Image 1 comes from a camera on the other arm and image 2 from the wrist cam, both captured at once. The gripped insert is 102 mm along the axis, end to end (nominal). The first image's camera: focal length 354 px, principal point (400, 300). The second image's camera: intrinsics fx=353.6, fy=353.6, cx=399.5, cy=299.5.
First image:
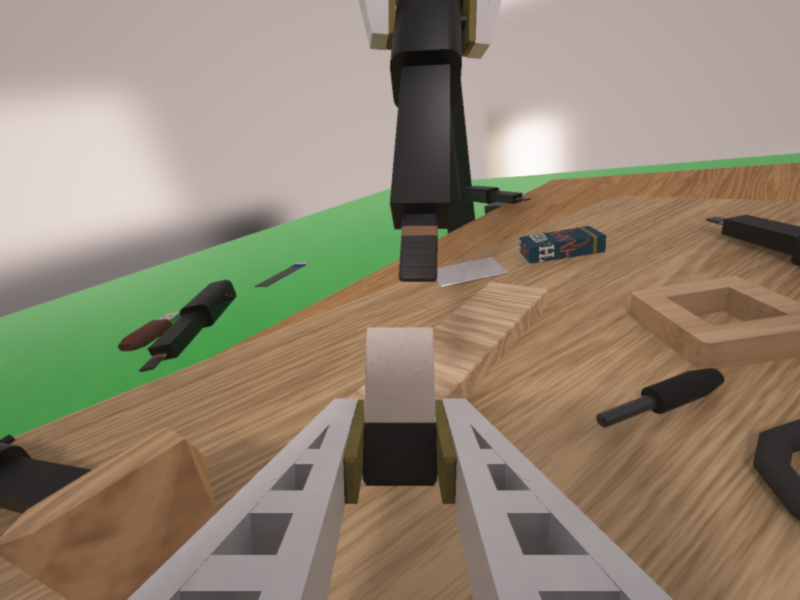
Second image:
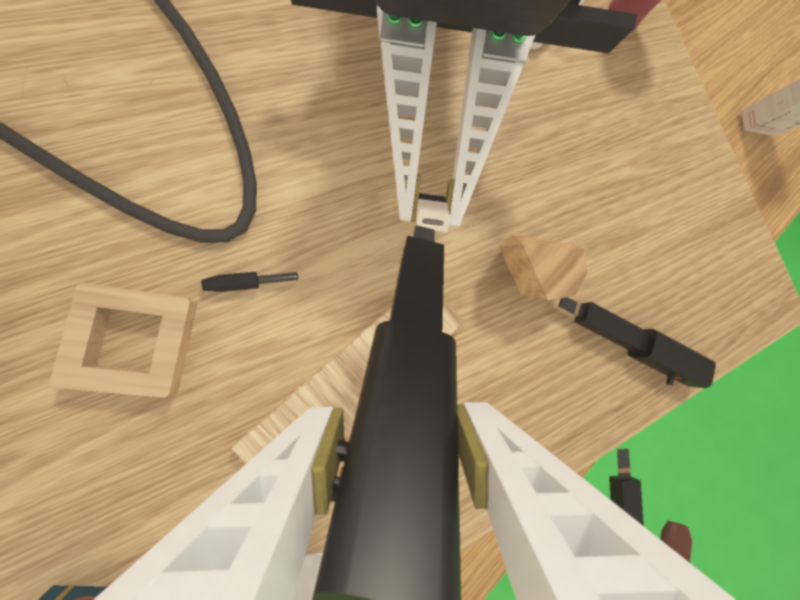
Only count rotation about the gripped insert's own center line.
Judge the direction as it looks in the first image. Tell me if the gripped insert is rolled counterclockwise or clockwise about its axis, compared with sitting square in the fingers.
counterclockwise

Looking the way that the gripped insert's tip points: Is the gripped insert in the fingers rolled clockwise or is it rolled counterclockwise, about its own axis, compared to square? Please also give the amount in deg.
13° clockwise

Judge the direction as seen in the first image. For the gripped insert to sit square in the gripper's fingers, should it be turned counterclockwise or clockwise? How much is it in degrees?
13° clockwise

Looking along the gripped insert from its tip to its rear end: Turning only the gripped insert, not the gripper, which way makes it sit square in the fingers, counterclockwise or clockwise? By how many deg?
13° clockwise
